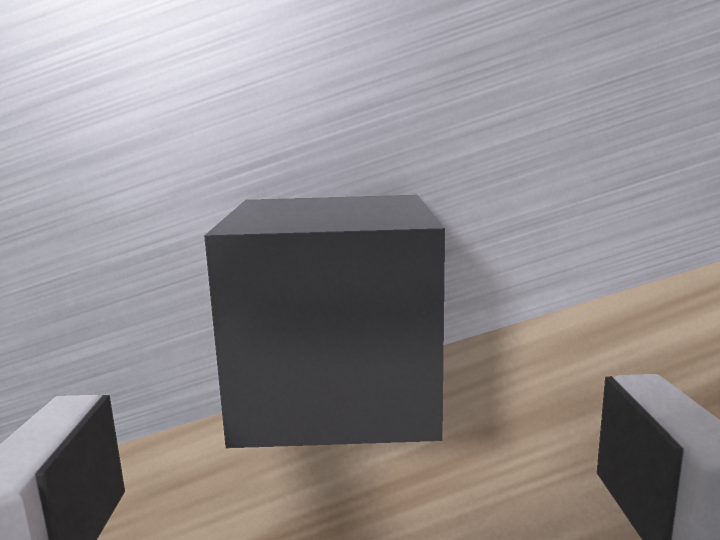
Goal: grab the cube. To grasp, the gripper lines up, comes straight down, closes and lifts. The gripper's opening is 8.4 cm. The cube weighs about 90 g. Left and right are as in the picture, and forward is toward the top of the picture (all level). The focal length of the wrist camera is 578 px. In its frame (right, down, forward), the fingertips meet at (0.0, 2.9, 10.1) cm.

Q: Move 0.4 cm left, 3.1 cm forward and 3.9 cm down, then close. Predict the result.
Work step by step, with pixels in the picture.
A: Open fingertips: (150, 222) and (523, 210)
Their height above the table: 2.7 cm
Way in: clear.
The fingers overlap it by 2.0 cm from their tips.
Width at the pads: 4.6 cm
Once gripped, the pads press on it head-on.
Weight: about 90 g
Center of mass: (332, 306), 2.1 cm horizontally from the middle of where it's gripped
The pads can hold that.
Answer: It's held firmly, and lifts cleanly.

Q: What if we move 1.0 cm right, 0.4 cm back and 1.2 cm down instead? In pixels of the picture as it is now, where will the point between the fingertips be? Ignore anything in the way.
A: (409, 418)

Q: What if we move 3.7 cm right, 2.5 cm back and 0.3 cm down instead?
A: (551, 539)

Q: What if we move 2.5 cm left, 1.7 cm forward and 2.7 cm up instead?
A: (157, 431)

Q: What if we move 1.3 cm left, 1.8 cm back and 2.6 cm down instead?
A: (301, 444)

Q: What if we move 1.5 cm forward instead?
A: (360, 352)

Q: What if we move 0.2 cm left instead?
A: (347, 434)
